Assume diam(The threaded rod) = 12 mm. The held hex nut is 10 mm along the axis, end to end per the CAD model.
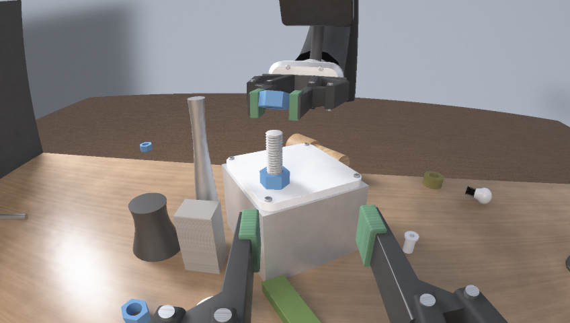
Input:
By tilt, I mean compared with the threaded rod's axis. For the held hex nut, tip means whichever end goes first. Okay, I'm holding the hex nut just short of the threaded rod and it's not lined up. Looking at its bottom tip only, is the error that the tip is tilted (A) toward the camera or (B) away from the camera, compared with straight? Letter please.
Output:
A
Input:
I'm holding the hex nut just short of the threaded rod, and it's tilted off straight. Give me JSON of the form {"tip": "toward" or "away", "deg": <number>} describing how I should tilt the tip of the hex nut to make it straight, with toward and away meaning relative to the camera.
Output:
{"tip": "away", "deg": 20}
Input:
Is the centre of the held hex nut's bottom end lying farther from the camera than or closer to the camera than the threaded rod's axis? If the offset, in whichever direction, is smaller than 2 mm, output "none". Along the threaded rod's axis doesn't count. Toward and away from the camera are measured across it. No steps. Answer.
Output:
none
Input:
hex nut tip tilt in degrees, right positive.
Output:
-6
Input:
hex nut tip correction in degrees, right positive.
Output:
6
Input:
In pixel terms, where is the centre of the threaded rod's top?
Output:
(274, 132)
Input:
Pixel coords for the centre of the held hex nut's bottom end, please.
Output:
(274, 107)
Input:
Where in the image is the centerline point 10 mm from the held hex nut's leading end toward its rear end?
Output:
(275, 93)
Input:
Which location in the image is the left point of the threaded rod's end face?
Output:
(265, 132)
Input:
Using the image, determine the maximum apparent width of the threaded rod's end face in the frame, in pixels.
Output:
17 px
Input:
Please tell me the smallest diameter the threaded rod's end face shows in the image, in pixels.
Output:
5 px
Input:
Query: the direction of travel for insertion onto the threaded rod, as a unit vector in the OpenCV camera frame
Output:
[0.00, 0.91, 0.41]
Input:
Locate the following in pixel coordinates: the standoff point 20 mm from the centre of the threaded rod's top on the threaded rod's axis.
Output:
(274, 104)
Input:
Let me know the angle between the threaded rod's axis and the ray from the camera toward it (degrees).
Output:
71 degrees
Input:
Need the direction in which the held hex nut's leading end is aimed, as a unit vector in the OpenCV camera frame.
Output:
[-0.10, 0.99, 0.07]
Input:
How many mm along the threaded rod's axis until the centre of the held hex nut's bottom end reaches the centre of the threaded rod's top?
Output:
17 mm
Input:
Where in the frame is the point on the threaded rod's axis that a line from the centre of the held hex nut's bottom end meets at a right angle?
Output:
(274, 107)
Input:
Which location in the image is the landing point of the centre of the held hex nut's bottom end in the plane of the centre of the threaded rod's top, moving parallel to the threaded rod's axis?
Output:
(274, 132)
